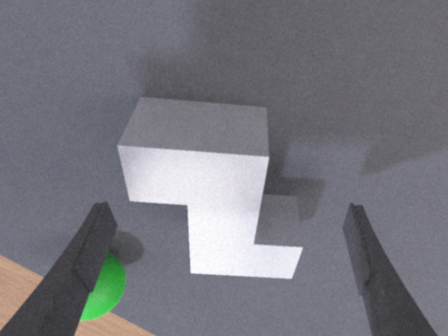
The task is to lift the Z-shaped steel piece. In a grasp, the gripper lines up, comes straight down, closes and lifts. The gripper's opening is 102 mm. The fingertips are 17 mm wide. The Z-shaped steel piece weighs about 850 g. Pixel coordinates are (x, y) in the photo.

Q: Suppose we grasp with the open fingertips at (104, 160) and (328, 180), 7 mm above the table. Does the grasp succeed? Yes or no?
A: Yes
